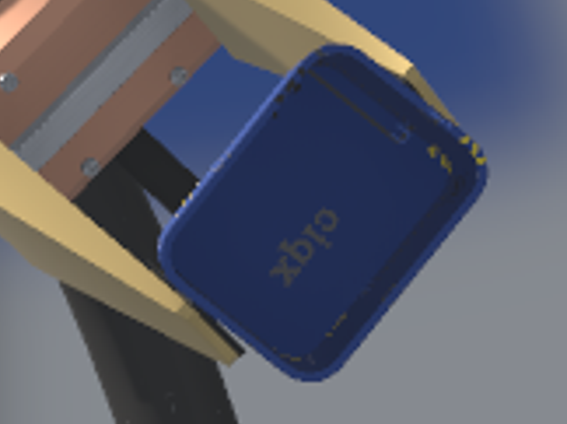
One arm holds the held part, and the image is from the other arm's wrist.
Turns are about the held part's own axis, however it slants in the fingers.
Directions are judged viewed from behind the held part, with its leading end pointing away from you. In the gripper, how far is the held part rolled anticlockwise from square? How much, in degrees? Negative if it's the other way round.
-6
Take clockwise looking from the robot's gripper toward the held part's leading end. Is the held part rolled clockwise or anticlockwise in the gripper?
clockwise
